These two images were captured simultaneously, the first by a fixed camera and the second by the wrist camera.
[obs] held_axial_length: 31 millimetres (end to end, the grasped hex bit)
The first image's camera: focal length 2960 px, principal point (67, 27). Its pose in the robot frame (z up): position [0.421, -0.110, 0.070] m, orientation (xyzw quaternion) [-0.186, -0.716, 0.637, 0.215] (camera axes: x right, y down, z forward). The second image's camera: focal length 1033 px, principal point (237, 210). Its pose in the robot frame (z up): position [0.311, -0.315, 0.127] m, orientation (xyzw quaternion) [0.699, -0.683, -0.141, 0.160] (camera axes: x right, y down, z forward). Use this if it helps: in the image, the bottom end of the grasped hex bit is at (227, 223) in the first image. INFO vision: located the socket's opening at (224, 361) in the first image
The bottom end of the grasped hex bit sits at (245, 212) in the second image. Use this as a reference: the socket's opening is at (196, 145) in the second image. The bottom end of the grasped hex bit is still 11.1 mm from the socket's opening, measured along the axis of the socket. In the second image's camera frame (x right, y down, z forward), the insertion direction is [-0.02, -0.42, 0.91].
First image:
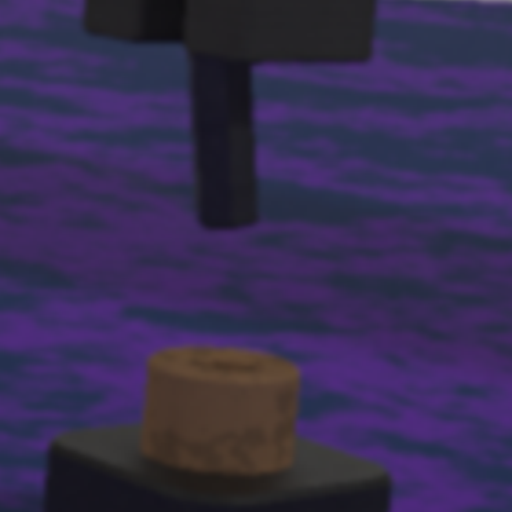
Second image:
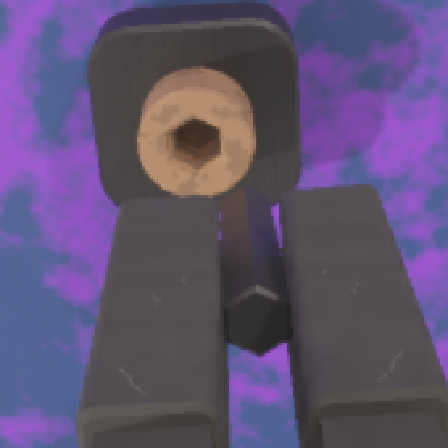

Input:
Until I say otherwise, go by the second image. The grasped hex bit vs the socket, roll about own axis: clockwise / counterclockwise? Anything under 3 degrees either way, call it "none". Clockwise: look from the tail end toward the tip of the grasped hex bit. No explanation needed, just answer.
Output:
none

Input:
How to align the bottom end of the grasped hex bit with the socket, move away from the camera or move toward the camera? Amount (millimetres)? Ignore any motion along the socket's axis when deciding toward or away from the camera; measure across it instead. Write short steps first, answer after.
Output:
The second image: tip at (245, 212), socket at (196, 145)
The first image: tip at (227, 223), socket at (224, 361)
Let g be the gap along the axis, d the offset away from the second image's camera, and s the offset to the right in the second image
s ≈ 5.2 mm
In the second image it looks 6.8 mm out along the axis: 0.36 g + 0.93 d - 0.06 s = 6.8
In the first image it looks 12.1 mm out along the axis: 0.98 g + 0.13 d + 0.16 s = 12.1
Solving: g = 11.1 mm, d = 3.4 mm
Final answer: 3.4 mm toward

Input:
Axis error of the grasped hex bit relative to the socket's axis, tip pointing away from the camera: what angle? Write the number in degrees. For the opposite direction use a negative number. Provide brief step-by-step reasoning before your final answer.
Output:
Tip at (245, 212)
30 mm back along its center line: (257, 320)
If it were straight, that would be at (256, 372)
The difference has a component of 50.1 px toward the camera
At about 11.03 px/mm, that's 50.1 / 11.03 = 4.5 mm
Its tail end leans asin(4.5 / 30) = 9° that way, so its tip points away from the camera
Final answer: 9

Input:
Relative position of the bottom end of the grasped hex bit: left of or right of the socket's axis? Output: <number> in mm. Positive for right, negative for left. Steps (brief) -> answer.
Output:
Tip at (245, 212), socket at (196, 145)
Gap along the axis ≈ 11.1 mm
Pushed straight in, it lands at (242, 171)
Its miss has a component of 45.9 px right
Scale that way ≈ 8.79 px/mm
Offset = 45.9 / 8.79 = 5.2 mm
Final answer: 5.2

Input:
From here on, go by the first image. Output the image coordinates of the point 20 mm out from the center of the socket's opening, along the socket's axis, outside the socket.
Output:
(241, 133)

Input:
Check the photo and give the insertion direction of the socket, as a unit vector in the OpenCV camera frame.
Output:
[-0.07, 0.99, 0.10]

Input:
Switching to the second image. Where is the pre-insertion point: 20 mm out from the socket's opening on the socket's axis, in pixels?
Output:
(193, 220)

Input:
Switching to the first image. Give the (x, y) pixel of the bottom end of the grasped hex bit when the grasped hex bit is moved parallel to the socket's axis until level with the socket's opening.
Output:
(217, 346)
